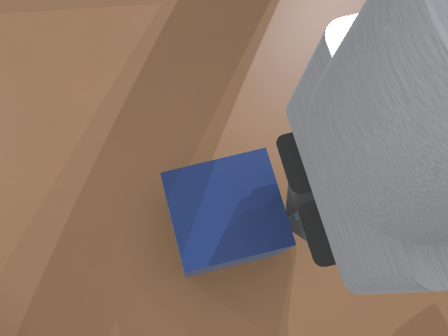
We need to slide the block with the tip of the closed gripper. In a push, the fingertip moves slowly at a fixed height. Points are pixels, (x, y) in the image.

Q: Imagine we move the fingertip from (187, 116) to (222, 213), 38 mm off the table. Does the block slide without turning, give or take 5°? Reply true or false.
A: true
